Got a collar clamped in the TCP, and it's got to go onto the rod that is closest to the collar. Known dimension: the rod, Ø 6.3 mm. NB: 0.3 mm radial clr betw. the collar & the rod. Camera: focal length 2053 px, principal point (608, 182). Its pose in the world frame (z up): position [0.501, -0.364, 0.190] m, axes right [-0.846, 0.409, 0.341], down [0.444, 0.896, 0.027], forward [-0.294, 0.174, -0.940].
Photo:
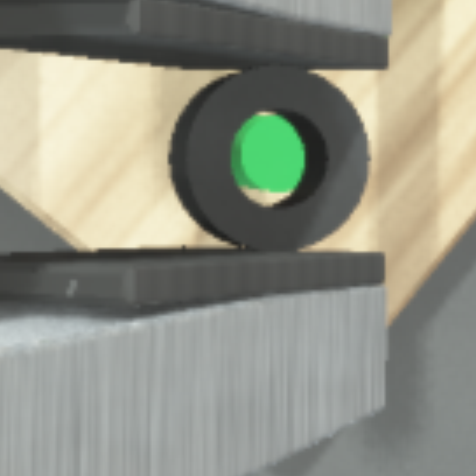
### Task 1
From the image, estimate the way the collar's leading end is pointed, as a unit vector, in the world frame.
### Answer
[0.06, 0.00, -1.00]
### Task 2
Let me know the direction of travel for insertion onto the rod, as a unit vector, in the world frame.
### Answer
[0.00, 0.00, -1.00]
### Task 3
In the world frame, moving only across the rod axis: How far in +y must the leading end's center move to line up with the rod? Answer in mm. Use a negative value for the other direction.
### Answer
2
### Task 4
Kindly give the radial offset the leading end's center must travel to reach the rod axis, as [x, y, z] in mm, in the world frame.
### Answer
[-4.6, 2.2, 0.0]
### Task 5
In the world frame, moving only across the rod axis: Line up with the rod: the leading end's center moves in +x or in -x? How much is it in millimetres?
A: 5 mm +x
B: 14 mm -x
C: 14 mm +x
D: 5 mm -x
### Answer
D
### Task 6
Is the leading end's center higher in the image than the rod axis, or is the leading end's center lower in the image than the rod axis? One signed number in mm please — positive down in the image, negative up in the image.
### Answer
0
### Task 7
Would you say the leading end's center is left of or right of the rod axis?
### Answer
left
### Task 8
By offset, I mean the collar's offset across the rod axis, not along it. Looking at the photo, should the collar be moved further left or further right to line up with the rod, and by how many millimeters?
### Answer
Further right, 5 mm
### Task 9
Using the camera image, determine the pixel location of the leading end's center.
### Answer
(257, 158)
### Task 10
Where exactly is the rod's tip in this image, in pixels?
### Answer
(279, 153)
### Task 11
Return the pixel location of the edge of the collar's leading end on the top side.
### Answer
(256, 69)
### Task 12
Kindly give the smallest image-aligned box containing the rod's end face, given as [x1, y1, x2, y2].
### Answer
[240, 115, 317, 192]
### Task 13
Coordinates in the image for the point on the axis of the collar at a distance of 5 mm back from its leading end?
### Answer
(274, 158)
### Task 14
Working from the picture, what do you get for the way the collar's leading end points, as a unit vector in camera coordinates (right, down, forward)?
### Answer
[-0.39, -0.01, 0.92]
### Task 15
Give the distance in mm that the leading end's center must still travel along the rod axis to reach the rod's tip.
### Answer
Unclear from nearly end-on: about 11 to 29 mm. A look from the side would settle it.
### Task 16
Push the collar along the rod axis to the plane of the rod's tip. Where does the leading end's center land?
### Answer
(216, 155)
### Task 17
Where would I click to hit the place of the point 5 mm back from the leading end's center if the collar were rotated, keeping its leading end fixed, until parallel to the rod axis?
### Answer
(270, 160)
